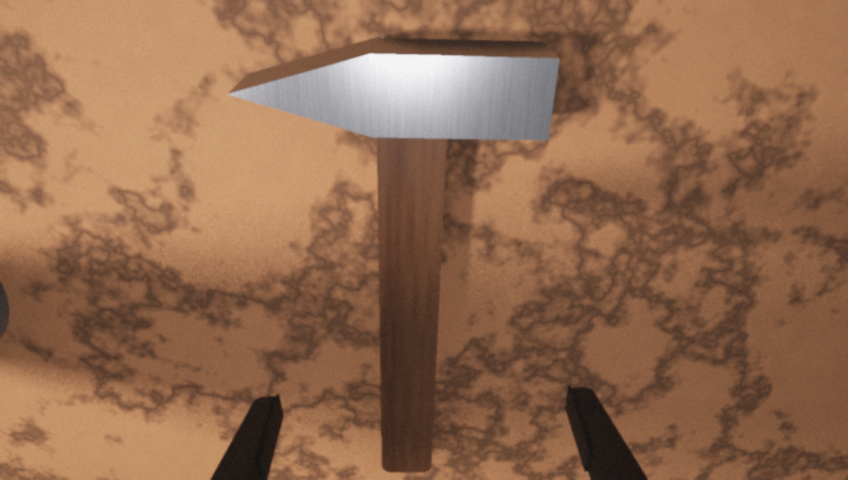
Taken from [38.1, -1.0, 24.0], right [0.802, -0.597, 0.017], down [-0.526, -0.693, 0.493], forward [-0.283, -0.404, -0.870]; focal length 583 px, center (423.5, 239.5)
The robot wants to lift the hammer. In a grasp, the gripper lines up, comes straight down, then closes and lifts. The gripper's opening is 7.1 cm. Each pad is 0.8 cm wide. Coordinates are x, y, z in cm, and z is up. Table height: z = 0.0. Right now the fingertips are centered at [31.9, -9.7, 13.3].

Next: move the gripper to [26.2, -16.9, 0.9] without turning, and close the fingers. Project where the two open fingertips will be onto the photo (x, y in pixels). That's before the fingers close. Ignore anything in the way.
[346, 357] and [484, 353]

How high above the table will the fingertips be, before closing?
0.9 cm

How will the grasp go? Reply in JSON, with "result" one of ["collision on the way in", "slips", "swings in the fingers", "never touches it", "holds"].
{"result": "swings in the fingers"}

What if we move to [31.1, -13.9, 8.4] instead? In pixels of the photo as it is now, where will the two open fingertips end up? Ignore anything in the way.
[375, 382] and [574, 376]

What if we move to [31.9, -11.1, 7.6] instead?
[342, 306] and [548, 300]

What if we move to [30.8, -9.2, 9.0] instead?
[273, 313] and [497, 306]

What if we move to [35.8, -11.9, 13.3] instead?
[462, 386] and [750, 378]

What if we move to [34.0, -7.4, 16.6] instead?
[245, 414] and [651, 403]

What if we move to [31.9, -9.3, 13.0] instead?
[273, 386] and [555, 378]
